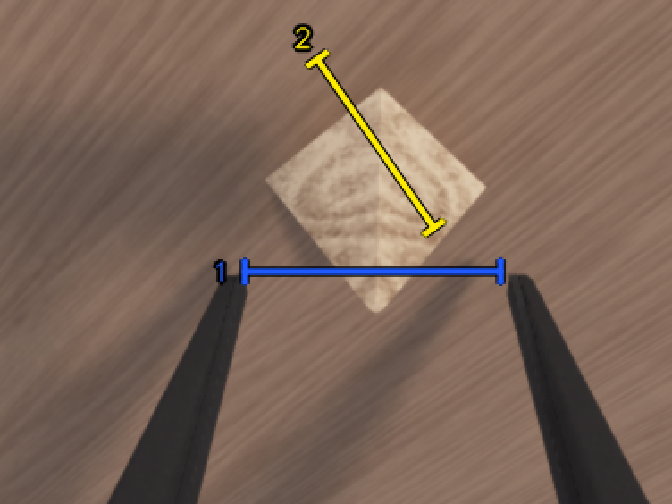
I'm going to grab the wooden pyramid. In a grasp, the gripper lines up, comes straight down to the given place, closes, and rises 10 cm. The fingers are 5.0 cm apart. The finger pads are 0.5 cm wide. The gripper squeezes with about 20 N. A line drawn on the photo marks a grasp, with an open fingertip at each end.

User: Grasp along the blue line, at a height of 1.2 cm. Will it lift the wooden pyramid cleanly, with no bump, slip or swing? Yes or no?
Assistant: No
